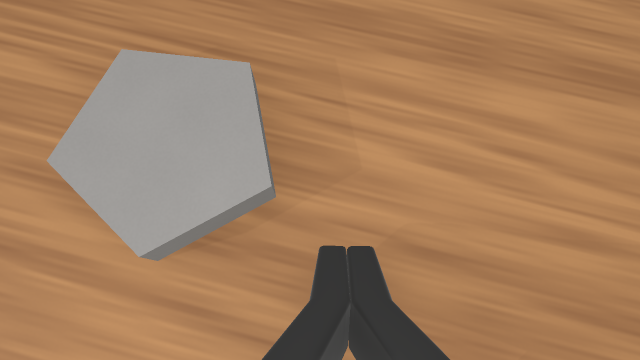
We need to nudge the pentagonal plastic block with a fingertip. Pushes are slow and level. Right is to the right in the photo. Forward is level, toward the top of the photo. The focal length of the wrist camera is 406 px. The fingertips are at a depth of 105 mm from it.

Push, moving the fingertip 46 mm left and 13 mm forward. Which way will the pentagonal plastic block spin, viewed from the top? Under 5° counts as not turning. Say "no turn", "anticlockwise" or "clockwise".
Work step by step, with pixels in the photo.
The push goes from (345, 271) to (171, 220).
In the photo, it goes mostly left.
The center of mass is at (174, 146).
The push's line passes below the center of mass.
Pushing left, below the center of mass, turns it clockwise.
Answer: clockwise
